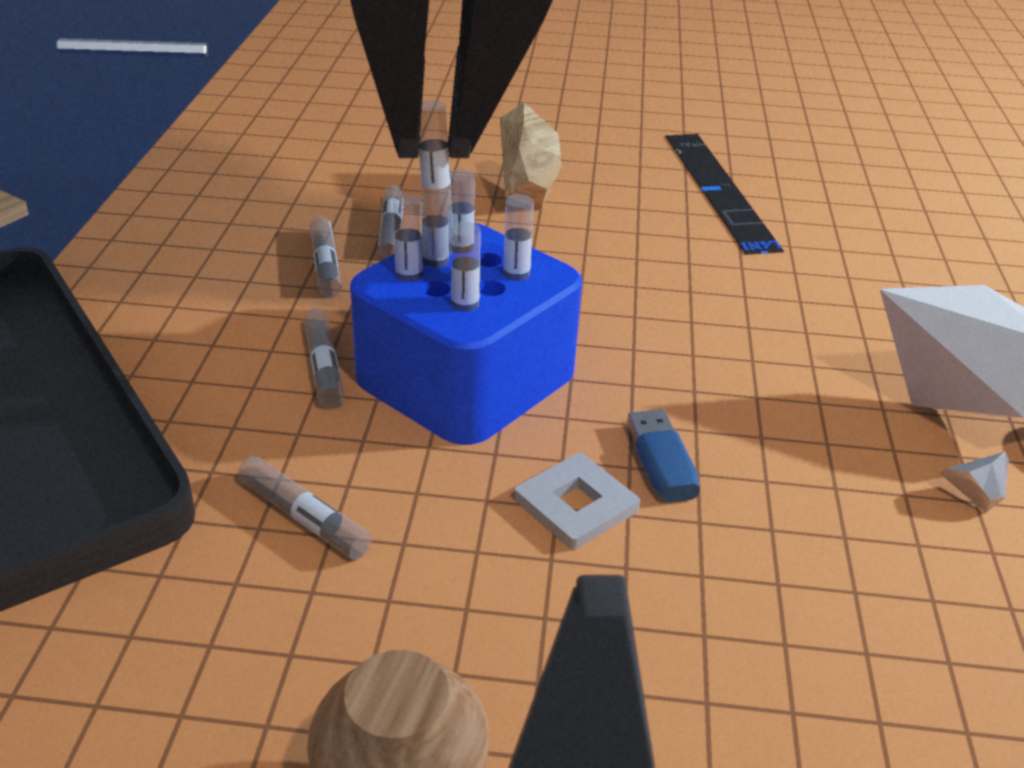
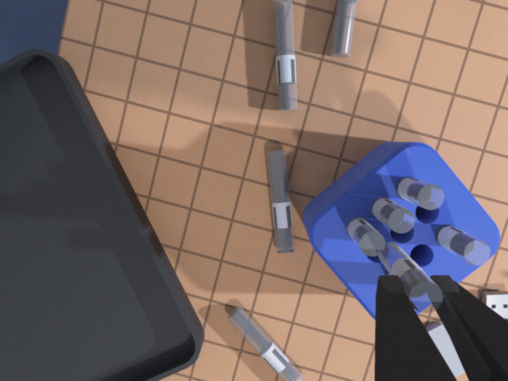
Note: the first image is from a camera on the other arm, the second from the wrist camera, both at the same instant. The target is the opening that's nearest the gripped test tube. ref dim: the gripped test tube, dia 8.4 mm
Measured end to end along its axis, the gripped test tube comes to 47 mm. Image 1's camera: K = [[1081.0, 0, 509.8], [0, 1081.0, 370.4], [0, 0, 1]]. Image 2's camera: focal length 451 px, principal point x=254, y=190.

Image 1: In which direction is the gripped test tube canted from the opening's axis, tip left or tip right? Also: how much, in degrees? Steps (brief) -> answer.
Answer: Tip at x=440, y=251
30 mm back along its center line: x=434, y=162
If it were straight, that would be at x=440, y=162
The difference has a component of 5.9 px left
At about 3.48 px/mm, that's 5.9 / 3.48 = 1.7 mm
Its rear end leans asin(1.7 / 30) = 3° that way, so its tip points right
Answer: Right, 3 degrees

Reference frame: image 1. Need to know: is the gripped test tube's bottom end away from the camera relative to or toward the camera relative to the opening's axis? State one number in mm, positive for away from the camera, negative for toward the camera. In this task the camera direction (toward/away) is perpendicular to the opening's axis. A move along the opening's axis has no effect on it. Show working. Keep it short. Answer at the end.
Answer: Image 1: tip at x=440, y=251, opening at x=436, y=288
Image 2: tip at x=389, y=252, opening at x=377, y=251
Let g be the gap along the axis, d the offset away from image 1's camera, and s the offset to the right in image 1
s ≈ 1.3 mm
In image 1 it looks 11.2 mm out along the axis: 0.84 g + 0.54 d = 11.2
In image 2 it looks 3.0 mm out along the axis: 0.33 g - 0.63 d + 0.71 s = 3.0
Solving: g = 11.6 mm, d = 2.8 mm
Answer: 2.8

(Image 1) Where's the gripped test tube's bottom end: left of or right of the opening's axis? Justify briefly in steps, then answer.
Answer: Tip at x=440, y=251, opening at x=436, y=288
Gap along the axis ≈ 11.6 mm
Pushed straight in, it lands at x=440, y=284
Its miss has a component of 4.2 px right
Scale that way ≈ 3.23 px/mm
Offset = 4.2 / 3.23 = 1.3 mm
Answer: Right

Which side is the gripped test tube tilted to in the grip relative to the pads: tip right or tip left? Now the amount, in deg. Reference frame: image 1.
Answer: Right, 6 degrees
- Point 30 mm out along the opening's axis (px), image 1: x=436, y=202
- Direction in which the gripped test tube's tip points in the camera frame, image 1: [0.02, 0.80, 0.60]
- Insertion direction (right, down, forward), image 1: [-0.03, 0.80, 0.60]
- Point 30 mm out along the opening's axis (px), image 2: x=399, y=275
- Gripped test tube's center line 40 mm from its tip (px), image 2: x=418, y=288
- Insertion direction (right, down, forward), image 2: [0.04, -0.11, 0.99]
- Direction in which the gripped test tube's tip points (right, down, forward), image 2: [0.10, -0.11, 0.99]
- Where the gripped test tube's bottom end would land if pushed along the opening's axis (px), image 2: x=381, y=245

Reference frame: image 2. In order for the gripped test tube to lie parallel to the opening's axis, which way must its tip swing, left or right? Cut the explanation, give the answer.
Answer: Left

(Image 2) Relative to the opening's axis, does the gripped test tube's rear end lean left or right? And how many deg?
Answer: Left, 3 degrees
